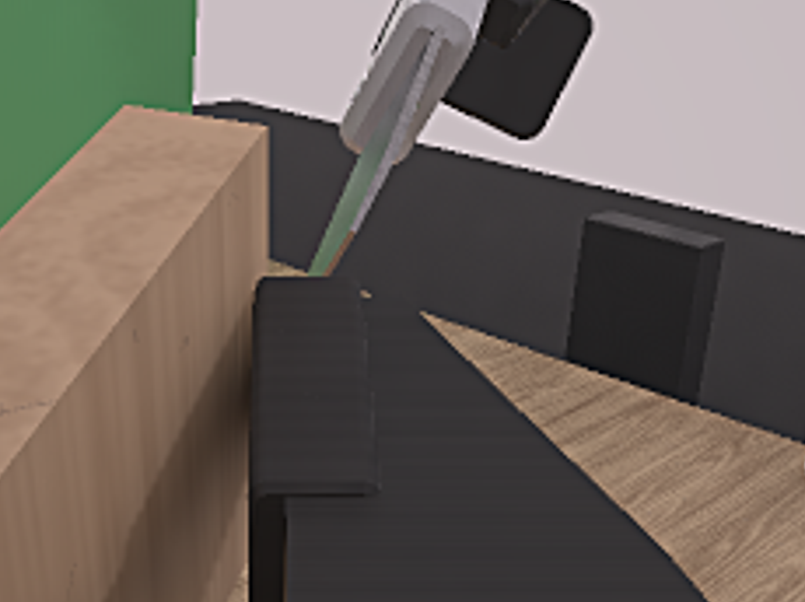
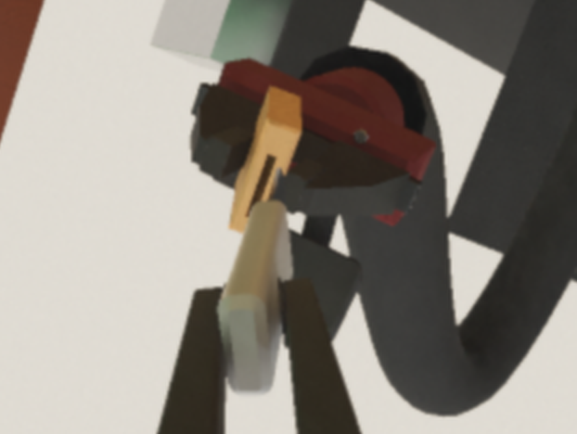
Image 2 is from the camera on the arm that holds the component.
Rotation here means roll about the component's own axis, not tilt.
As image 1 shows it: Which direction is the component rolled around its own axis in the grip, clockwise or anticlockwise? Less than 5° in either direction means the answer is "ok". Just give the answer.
ok

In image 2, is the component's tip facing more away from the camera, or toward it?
away
